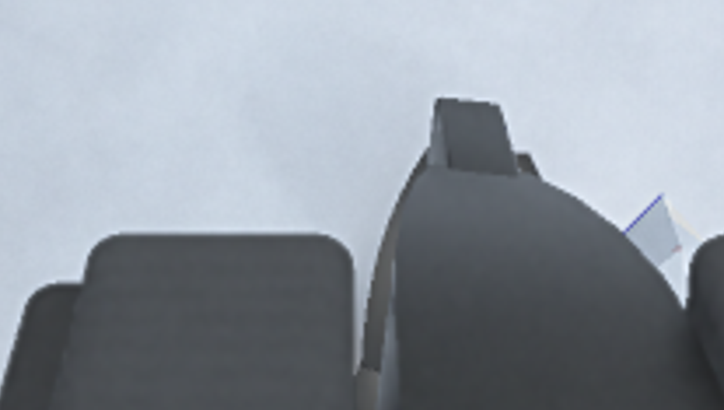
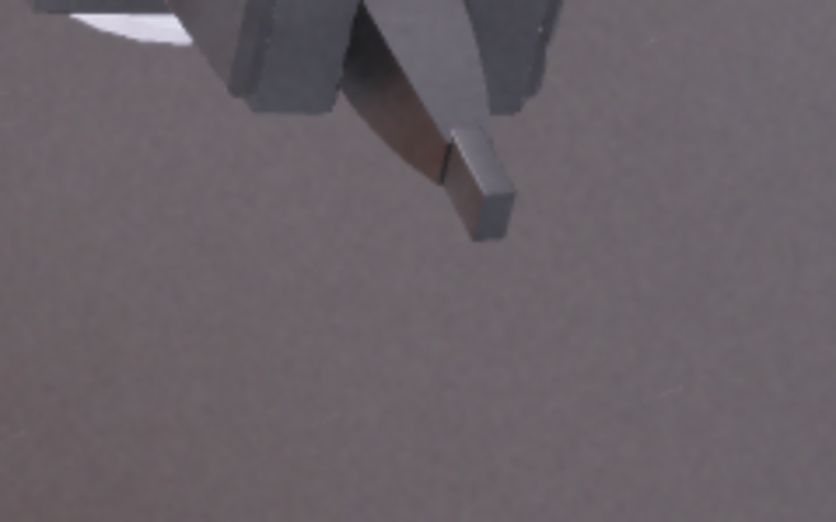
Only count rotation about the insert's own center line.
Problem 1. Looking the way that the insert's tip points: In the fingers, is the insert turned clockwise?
yes
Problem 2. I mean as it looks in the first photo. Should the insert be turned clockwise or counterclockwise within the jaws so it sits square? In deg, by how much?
counterclockwise, 7°
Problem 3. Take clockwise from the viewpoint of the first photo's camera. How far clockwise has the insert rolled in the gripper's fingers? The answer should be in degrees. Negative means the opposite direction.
7
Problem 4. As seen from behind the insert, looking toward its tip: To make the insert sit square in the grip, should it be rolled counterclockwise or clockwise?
counterclockwise
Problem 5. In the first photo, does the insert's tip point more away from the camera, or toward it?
away
